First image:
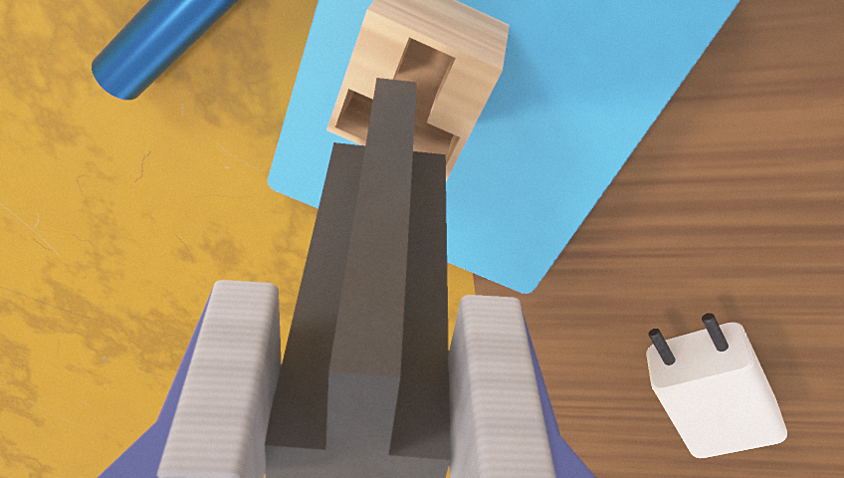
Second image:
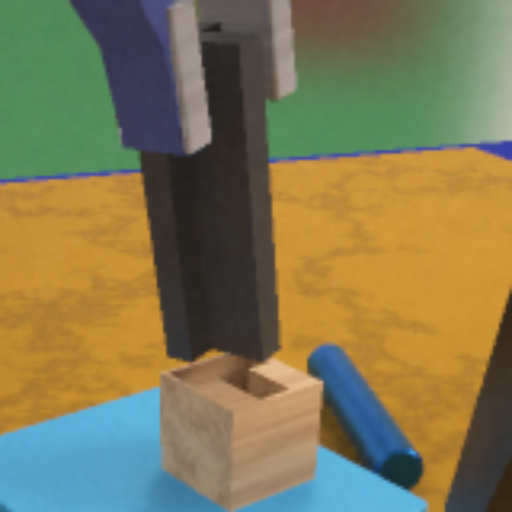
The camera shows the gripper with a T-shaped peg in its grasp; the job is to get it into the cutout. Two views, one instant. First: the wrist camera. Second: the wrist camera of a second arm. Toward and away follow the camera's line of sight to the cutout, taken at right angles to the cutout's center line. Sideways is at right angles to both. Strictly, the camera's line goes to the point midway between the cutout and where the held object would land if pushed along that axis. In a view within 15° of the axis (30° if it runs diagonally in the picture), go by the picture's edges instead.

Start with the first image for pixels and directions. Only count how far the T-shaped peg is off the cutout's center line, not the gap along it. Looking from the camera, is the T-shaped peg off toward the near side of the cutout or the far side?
Far side
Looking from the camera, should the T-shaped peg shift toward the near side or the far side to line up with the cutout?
Near side
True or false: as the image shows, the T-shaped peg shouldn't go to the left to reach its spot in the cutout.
True
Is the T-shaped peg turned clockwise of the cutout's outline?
No.
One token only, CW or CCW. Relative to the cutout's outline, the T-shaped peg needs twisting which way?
CW
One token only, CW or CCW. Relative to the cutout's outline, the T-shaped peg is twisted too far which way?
CCW
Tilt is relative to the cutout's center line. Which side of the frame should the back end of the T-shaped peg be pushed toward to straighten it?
Left
